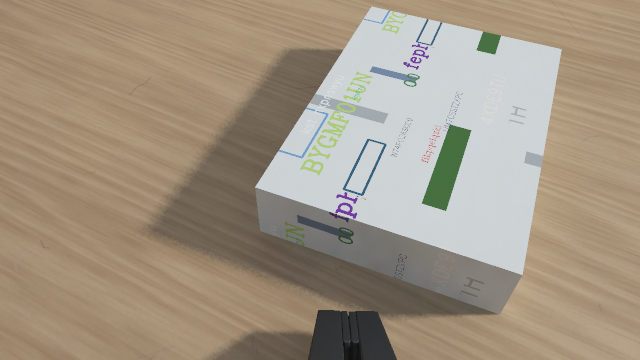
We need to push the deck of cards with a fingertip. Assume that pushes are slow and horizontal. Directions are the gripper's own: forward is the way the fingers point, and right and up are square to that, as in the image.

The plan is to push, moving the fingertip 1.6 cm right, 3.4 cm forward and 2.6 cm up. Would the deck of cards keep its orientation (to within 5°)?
Yes.
